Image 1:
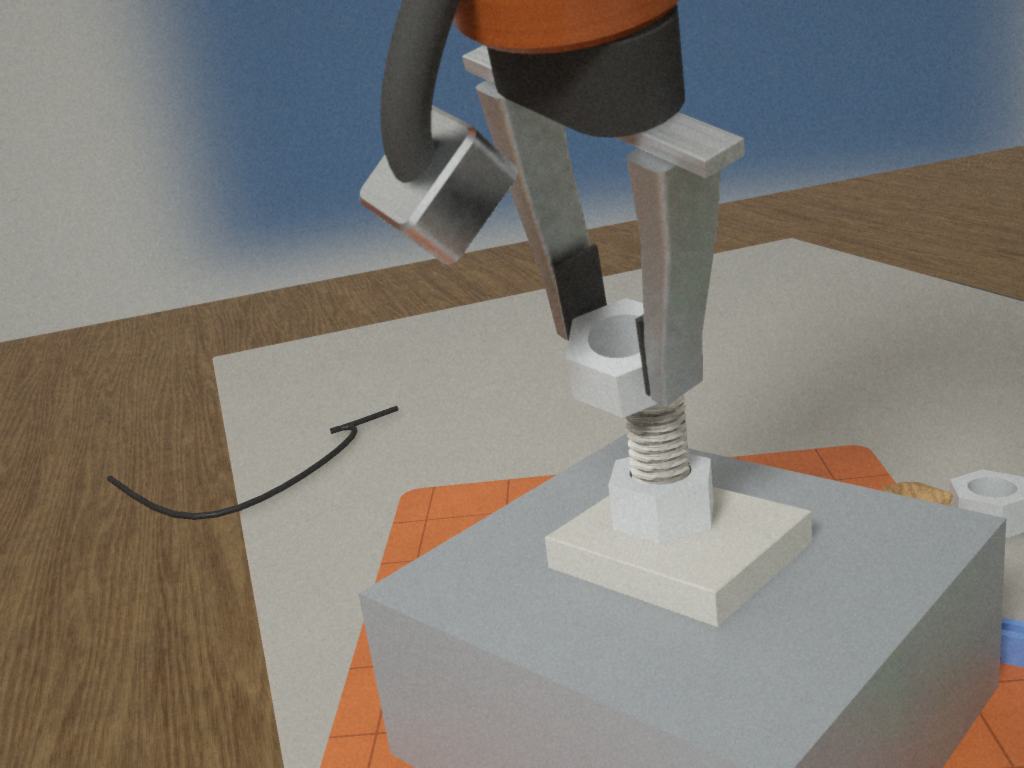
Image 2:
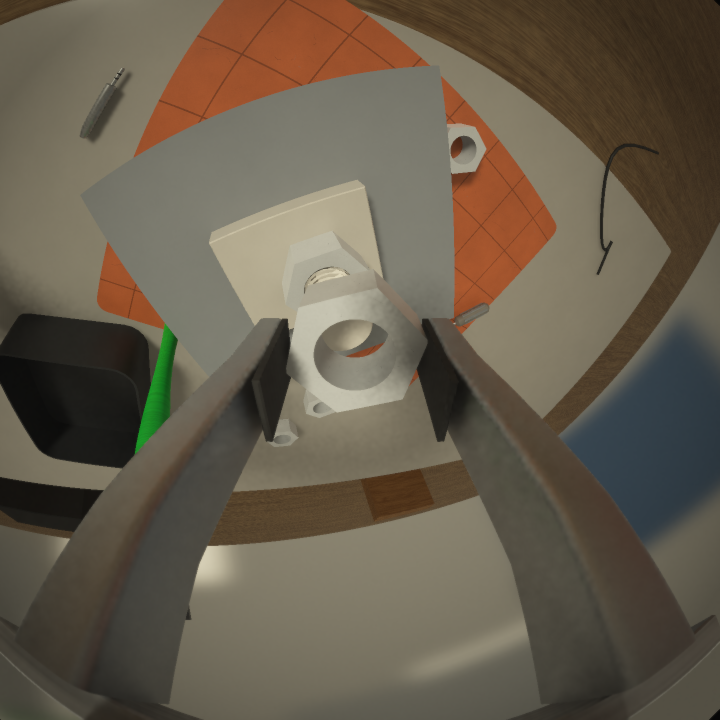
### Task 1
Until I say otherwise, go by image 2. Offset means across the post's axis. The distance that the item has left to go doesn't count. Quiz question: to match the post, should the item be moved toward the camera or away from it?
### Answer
Away from it
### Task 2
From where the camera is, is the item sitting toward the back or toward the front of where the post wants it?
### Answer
front
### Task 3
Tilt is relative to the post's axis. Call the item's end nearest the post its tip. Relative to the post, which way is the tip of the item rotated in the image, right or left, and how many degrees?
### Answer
Right, 10 degrees
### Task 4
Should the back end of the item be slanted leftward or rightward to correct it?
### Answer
It should be slanted rightward.
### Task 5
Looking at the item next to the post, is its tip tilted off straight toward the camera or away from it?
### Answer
Its tip is tilted off away from the camera.
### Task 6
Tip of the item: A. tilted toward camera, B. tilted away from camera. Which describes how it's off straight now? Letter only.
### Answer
B
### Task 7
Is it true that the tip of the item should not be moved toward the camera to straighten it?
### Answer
No
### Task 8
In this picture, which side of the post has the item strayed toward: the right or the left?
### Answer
It has strayed toward the right.
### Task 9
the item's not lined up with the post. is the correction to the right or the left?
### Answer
to the left
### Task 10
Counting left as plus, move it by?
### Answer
4 mm
